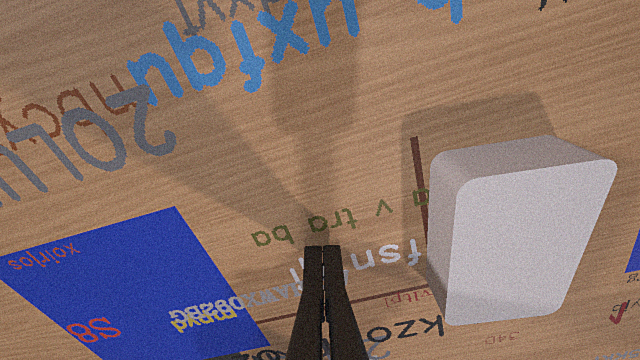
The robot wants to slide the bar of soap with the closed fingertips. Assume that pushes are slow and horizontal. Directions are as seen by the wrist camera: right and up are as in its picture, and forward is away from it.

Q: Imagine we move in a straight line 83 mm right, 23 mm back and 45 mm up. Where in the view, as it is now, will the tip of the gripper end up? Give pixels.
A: (526, 161)

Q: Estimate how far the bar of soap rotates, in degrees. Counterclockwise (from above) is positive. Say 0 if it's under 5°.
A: -44

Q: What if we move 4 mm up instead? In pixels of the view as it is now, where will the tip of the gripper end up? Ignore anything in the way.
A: (322, 248)

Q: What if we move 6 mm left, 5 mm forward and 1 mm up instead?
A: (311, 251)

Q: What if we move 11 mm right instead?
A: (344, 256)
